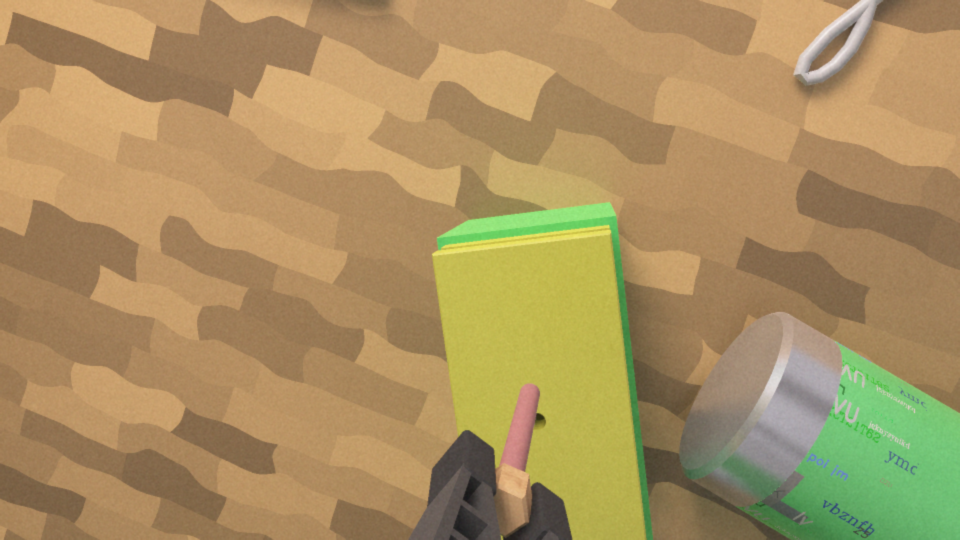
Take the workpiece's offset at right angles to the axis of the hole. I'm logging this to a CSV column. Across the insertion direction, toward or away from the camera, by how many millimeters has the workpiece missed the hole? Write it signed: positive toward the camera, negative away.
15.6
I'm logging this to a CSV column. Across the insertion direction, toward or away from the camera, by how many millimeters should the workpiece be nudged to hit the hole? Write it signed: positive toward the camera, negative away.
-15.6
